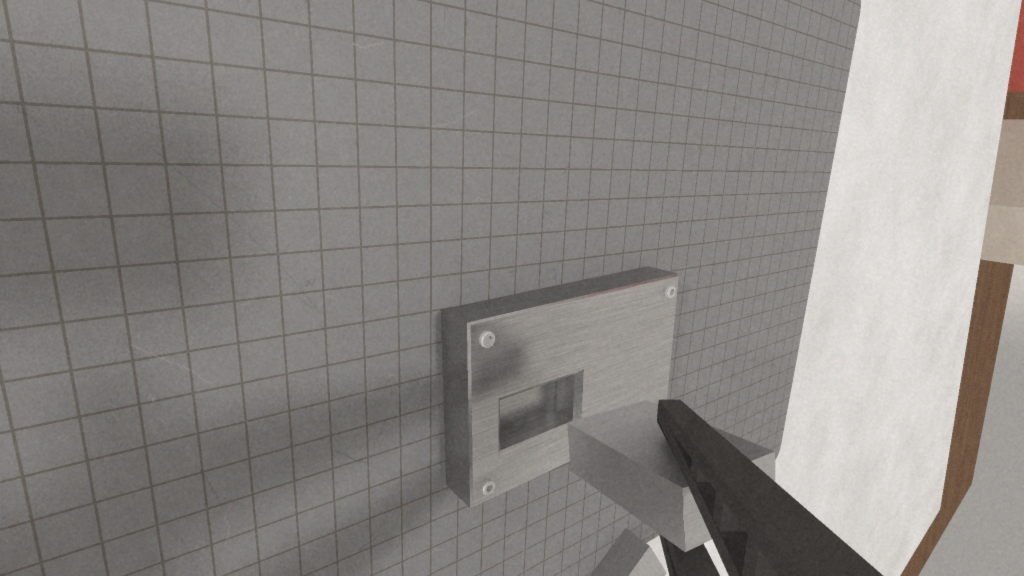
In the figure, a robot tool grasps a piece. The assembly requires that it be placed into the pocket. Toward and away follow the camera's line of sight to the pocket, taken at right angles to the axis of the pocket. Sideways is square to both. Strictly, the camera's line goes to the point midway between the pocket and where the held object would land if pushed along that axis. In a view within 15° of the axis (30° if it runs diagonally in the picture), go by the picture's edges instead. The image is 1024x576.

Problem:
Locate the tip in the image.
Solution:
(609,434)
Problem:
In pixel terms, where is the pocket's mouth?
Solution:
(542,413)
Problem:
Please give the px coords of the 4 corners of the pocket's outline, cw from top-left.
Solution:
(504,402), (579,376), (576,423), (503,453)
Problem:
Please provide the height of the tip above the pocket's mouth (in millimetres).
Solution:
24.9 mm
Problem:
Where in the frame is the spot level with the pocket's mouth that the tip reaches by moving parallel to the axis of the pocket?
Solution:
(548,398)
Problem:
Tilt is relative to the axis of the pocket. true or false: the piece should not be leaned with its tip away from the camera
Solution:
true
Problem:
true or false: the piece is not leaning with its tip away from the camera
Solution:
false
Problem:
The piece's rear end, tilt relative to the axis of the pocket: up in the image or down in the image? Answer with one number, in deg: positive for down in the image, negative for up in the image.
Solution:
-1
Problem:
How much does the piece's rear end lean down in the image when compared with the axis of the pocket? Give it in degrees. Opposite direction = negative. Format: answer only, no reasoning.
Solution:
-1
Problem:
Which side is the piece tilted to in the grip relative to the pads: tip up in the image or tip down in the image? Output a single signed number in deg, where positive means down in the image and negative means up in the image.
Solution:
10
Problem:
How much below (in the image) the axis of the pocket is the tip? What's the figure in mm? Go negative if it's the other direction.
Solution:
-4.7
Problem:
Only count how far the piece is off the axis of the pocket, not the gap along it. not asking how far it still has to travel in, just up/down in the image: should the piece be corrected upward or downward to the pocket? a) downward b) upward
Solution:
a
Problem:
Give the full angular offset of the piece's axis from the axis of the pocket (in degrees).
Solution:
14°
